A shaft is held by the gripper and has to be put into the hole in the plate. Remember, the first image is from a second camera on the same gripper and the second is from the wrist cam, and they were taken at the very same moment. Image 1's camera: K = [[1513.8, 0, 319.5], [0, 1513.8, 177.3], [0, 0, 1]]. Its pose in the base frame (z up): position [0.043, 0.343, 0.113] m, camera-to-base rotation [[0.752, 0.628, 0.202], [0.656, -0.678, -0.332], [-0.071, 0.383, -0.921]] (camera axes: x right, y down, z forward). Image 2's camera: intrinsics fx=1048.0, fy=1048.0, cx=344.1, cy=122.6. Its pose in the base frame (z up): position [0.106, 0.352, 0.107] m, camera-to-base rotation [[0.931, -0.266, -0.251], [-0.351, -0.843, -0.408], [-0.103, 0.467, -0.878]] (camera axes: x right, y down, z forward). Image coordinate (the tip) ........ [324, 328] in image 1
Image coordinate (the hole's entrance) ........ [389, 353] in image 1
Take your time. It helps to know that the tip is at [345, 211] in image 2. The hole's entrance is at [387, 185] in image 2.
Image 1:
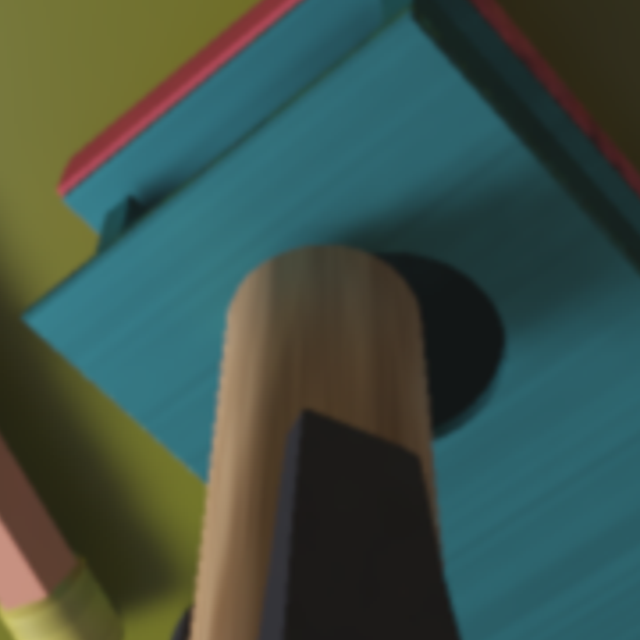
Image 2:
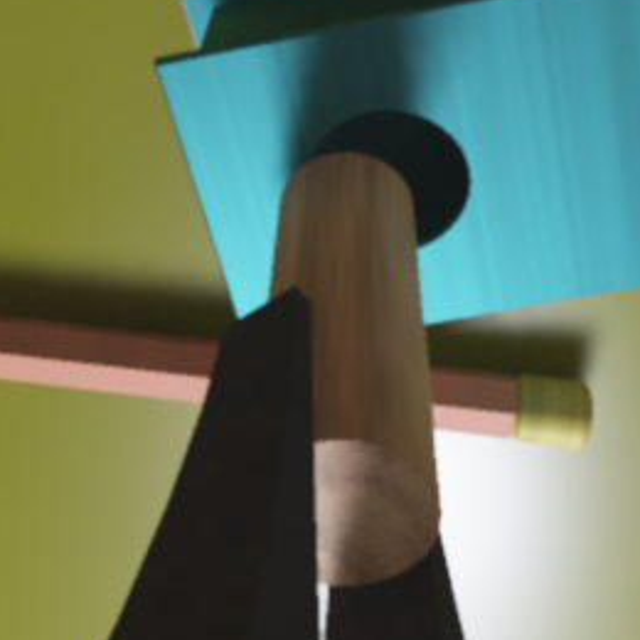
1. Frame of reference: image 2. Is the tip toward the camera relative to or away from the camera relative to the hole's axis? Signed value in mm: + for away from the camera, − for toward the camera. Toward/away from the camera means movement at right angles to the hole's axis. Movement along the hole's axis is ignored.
+3.2
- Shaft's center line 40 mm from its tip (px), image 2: [342, 488]
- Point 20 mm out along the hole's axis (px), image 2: [393, 294]
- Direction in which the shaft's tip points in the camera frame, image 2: [0.01, -0.45, 0.89]
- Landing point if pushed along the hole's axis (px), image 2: [345, 211]
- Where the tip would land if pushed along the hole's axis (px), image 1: [324, 327]
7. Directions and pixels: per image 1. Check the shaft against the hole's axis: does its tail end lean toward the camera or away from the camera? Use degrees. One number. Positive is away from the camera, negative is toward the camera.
0.0
